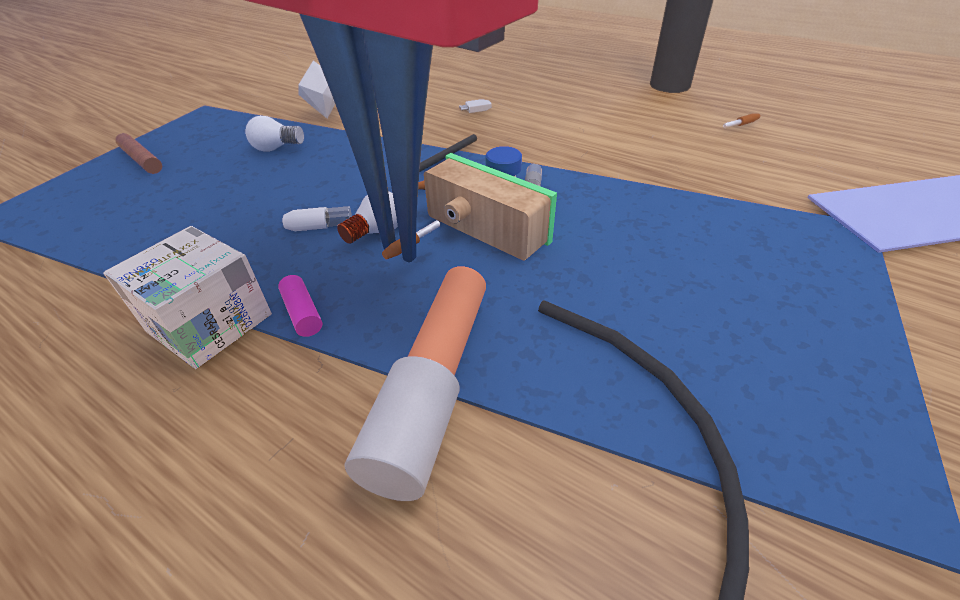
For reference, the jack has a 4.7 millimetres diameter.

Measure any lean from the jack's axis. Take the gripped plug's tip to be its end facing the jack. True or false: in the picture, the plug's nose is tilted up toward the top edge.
False
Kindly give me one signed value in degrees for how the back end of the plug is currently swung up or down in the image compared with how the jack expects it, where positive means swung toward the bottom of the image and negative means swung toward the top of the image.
-2.3°
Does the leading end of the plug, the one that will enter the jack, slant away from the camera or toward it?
toward
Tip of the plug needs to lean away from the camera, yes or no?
Yes
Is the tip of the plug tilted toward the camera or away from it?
toward
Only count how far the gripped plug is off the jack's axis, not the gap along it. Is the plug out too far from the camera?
No
